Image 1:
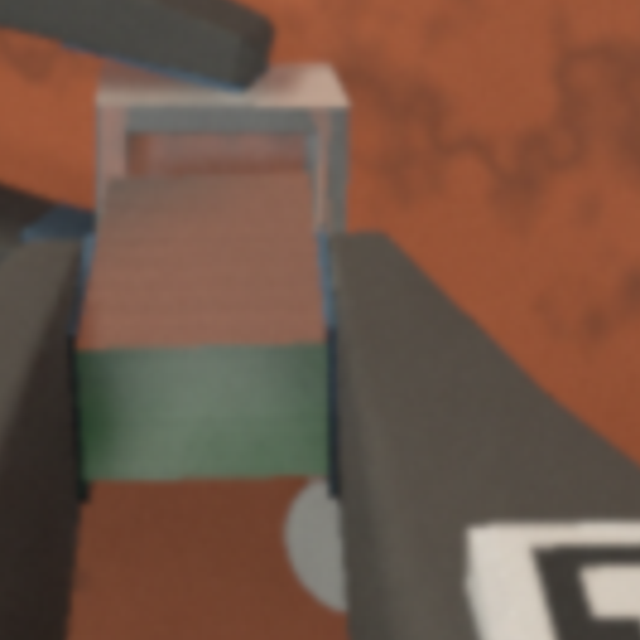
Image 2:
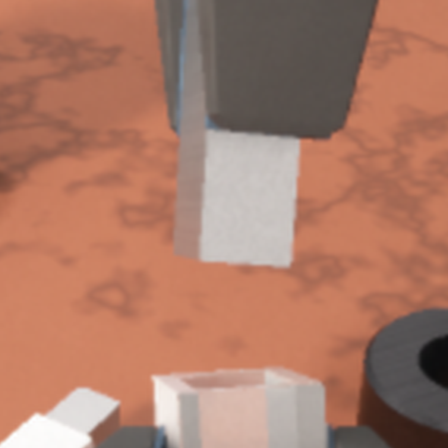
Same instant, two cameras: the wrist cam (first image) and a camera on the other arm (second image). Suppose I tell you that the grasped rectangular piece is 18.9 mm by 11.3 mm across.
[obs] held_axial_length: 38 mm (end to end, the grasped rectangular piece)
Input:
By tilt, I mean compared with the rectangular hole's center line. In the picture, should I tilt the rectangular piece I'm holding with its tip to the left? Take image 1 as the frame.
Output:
Yes
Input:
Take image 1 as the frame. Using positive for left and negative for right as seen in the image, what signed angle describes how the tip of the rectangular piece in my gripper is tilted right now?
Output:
-2.7°
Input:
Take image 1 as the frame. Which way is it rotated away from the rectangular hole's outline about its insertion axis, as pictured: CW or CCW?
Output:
CCW
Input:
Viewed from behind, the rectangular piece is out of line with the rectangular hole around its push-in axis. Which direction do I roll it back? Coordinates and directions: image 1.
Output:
Clockwise
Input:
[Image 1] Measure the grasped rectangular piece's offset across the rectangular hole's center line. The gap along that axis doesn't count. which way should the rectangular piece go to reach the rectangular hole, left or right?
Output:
right
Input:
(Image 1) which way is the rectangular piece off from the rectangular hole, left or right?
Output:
left
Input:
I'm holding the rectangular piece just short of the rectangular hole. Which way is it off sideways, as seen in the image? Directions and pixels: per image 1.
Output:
Left.
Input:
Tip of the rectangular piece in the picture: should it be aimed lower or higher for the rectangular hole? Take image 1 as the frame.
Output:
lower
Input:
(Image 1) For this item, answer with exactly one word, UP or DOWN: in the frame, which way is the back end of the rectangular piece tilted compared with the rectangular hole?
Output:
DOWN
